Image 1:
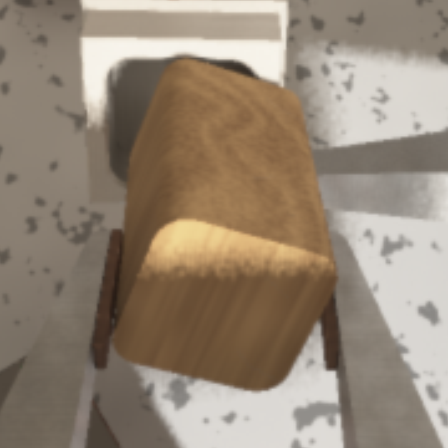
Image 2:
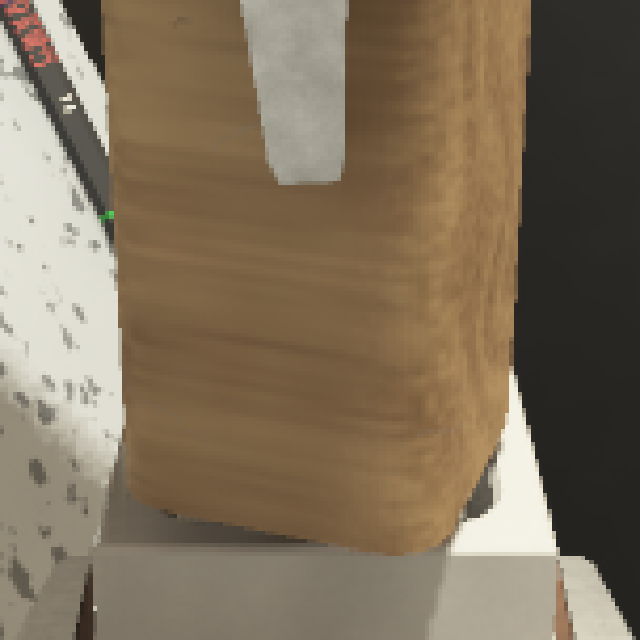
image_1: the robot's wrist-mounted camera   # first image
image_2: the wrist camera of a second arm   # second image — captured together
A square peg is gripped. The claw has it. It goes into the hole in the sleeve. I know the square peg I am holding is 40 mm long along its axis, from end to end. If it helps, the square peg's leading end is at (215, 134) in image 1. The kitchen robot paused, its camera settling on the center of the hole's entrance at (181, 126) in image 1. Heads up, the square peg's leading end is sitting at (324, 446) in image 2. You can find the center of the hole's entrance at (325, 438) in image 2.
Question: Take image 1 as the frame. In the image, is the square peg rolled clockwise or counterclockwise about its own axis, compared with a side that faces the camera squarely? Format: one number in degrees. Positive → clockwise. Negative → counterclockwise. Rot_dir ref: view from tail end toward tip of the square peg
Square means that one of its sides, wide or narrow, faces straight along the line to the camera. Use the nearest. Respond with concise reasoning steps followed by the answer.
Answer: Across its tip, its midline runs from (145, 114) to (281, 154)
Square to the camera, that would run from (142, 138) to (287, 130)
So it's rolled about 23° clockwise
Final answer: +23

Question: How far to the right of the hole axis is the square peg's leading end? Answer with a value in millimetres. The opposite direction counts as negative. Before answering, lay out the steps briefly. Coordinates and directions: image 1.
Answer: Tip at (215, 134), hole at (181, 126)
Gap along the axis ≈ 2.2 mm
Pushed straight in, it lands at (215, 127)
Its miss has a component of 33.5 px right
Scale that way ≈ 6.21 px/mm
Offset = 33.5 / 6.21 = 5.4 mm
Final answer: +5.4

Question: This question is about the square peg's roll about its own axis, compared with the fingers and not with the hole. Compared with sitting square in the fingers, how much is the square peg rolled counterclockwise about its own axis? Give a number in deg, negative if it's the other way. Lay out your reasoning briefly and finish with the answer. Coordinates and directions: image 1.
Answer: Across its tip, its midline runs from (145, 114) to (281, 154)
Square in the fingers, that would run from (142, 135) to (287, 134)
So it's rolled about 20° clockwise
Final answer: -20

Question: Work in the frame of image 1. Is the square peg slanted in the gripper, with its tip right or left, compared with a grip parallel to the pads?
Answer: Left

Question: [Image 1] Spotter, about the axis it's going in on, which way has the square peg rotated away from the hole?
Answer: Clockwise

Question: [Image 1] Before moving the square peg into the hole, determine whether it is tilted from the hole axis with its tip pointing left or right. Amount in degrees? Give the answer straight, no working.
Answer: 2° left

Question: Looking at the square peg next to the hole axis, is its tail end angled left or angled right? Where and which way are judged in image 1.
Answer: Right

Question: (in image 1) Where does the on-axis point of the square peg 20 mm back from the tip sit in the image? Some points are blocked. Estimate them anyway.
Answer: (218, 209)

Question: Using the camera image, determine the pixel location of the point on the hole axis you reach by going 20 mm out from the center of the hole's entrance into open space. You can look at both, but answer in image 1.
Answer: (175, 199)

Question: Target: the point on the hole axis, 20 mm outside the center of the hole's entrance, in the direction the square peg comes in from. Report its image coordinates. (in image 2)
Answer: (327, 187)

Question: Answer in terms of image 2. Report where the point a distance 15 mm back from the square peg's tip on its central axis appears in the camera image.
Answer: (325, 255)

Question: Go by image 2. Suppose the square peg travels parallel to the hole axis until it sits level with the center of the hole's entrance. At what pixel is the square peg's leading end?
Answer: (324, 473)
